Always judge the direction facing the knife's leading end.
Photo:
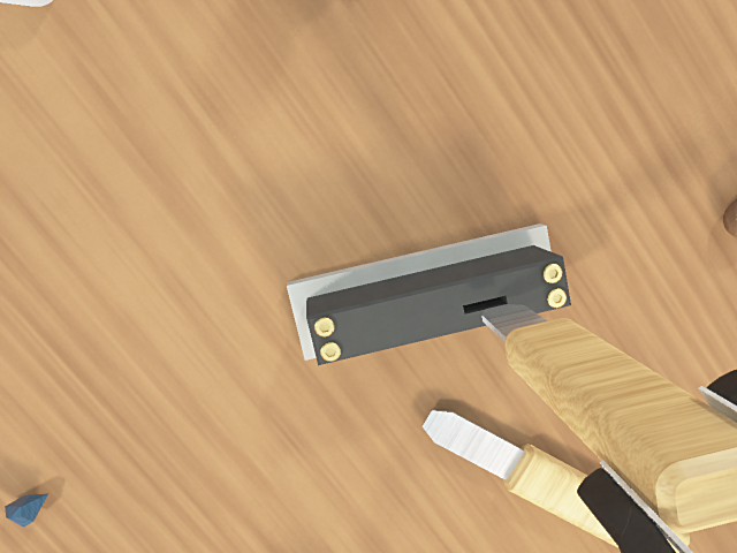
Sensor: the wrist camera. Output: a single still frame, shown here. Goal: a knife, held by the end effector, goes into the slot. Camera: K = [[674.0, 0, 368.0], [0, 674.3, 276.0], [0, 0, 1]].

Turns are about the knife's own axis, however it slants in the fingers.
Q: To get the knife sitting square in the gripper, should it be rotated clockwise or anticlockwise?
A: clockwise
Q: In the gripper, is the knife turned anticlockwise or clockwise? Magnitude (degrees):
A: anticlockwise, 25.7°
